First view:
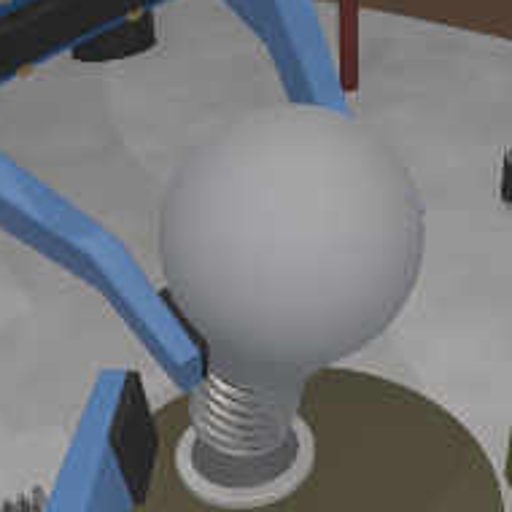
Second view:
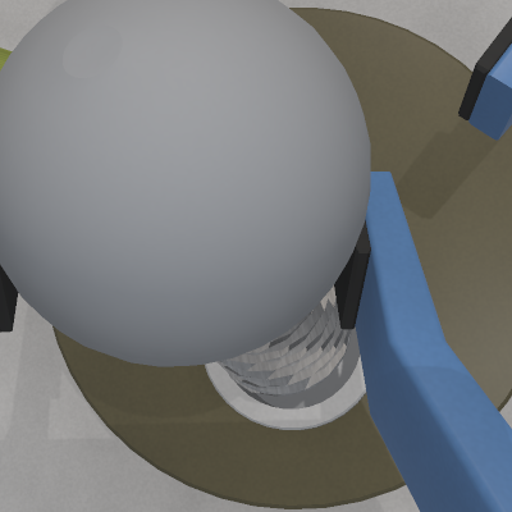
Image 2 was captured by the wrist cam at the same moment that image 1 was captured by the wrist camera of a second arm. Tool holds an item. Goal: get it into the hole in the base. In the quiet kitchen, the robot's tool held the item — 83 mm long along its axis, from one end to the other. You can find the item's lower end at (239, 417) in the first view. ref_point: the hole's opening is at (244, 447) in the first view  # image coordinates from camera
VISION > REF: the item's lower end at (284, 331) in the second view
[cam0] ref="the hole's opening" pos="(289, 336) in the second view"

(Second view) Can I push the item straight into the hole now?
No. Tilt the item's rear end 9 deg right and 16 deg down in the image, pivoting on its lower end. Then guide it straight in.
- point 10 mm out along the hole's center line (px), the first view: (239, 418)
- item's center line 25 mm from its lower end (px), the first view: (258, 347)
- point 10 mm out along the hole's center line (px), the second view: (284, 330)
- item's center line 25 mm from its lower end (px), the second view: (244, 273)
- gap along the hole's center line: 10.4 mm
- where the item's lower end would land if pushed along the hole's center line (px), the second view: (289, 337)
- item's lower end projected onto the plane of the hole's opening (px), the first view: (244, 447)

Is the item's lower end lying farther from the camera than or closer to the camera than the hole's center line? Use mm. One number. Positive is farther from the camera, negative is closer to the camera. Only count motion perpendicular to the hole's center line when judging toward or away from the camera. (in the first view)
+0.1

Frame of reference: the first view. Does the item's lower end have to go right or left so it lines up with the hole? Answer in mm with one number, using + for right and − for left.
+0.1
